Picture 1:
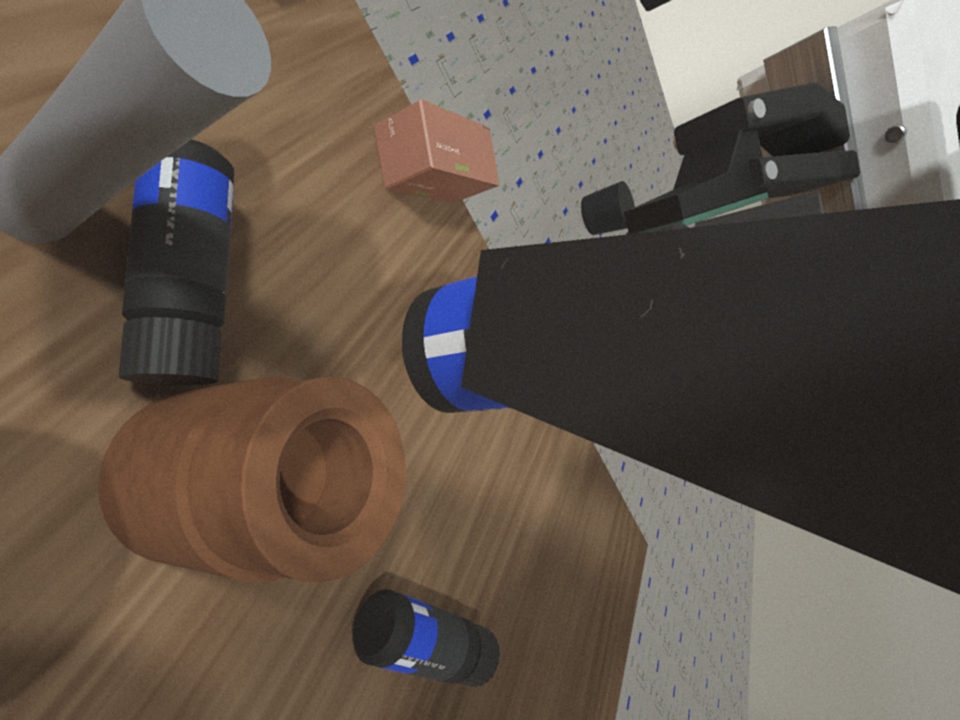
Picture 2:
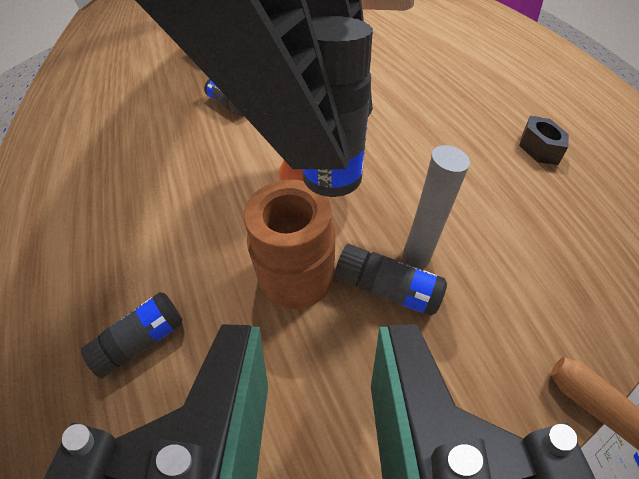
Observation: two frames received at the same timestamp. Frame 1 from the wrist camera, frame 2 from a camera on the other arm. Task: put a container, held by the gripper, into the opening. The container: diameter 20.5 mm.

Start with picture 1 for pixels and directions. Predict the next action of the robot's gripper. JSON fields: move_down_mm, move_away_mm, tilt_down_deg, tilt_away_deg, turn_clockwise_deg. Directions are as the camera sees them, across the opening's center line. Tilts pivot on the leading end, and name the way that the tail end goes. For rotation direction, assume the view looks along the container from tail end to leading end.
{"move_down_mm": 20.1, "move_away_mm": -1.4, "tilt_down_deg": 0, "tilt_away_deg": 0, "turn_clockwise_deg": 0}

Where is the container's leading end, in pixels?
(437, 351)

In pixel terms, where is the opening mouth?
(337, 475)

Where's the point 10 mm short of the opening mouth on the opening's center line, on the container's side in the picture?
(373, 475)

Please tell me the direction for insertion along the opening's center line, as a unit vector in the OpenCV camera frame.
[-0.80, 0.13, 0.58]

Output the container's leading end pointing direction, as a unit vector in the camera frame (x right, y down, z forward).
[-0.80, 0.13, 0.58]

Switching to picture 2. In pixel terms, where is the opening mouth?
(287, 210)

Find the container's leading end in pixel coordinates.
(332, 179)

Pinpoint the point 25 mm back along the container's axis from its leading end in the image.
(333, 120)

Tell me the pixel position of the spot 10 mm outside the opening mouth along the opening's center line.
(285, 193)

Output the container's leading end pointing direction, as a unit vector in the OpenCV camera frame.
[0.02, 0.58, 0.81]

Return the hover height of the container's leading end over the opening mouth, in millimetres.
25.7

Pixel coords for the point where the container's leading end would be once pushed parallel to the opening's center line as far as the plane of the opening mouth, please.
(331, 224)

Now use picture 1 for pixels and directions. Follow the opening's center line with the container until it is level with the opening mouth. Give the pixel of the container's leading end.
(336, 369)

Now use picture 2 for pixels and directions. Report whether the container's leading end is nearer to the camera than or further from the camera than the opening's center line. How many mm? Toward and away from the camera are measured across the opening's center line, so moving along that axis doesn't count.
9.2 mm nearer
